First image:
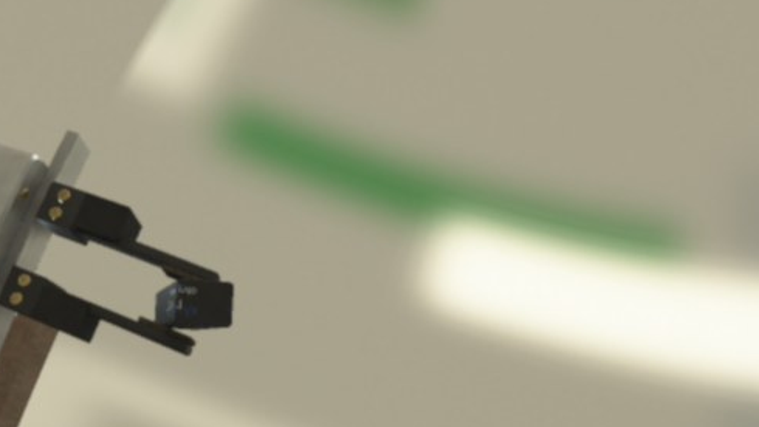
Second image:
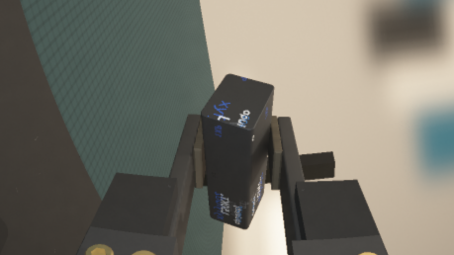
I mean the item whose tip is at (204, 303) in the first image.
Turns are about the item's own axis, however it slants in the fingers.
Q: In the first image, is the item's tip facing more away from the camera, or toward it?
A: toward

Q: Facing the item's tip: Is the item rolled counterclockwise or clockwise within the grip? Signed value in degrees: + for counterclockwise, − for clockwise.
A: 21
